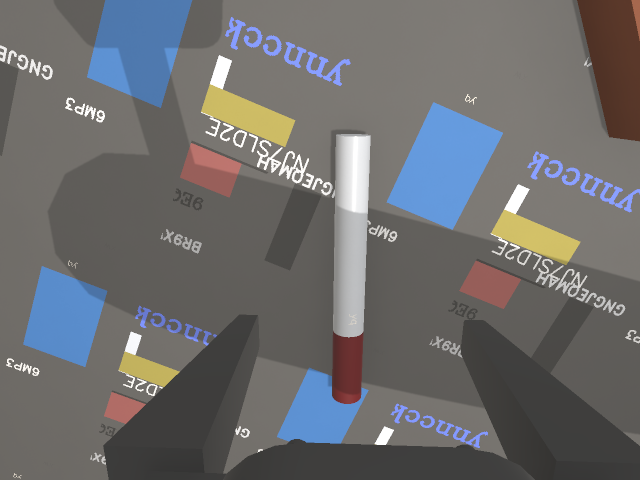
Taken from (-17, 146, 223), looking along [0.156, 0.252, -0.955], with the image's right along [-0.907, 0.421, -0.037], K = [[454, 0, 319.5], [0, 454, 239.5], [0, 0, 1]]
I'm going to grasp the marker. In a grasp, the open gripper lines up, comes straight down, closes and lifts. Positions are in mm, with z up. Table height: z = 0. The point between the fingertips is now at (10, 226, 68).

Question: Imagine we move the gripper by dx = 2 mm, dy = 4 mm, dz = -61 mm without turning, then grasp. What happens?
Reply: It's held firmly, and lifts cleanly.
